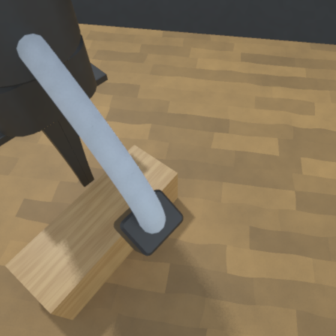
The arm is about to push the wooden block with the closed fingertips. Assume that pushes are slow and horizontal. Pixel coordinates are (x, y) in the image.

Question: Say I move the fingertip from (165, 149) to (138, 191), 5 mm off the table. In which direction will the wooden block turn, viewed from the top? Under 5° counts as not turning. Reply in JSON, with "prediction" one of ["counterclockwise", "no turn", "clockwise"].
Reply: {"prediction": "no turn"}
